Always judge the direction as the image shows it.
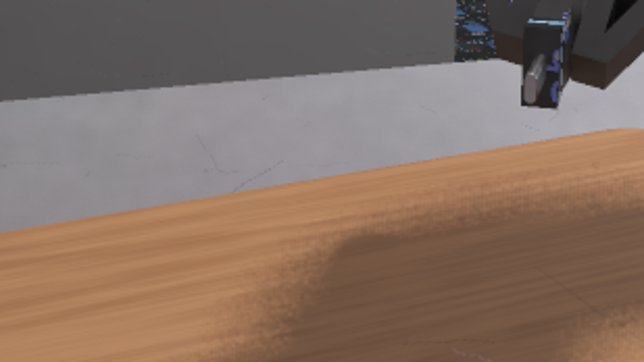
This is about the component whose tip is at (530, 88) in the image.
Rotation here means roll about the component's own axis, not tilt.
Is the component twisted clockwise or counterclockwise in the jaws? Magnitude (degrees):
Counterclockwise, 11.8 deg
